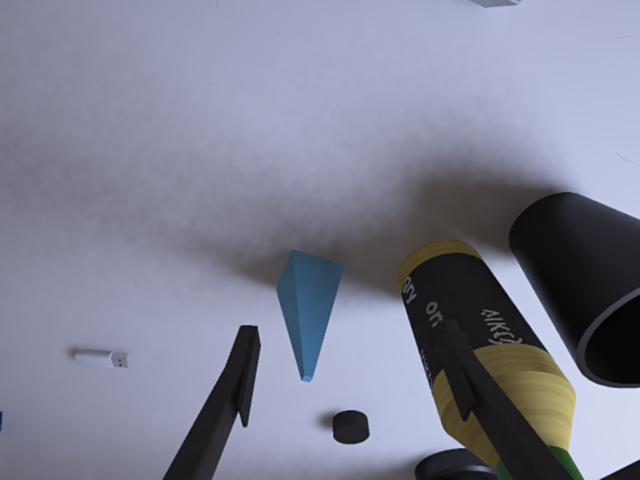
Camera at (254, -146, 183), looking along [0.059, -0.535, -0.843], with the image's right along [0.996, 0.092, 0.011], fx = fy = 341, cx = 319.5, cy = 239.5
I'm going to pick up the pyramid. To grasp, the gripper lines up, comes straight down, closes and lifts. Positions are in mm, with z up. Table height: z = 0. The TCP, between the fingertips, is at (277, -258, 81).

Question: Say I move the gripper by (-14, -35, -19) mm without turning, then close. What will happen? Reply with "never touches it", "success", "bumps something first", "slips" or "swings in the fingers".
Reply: success
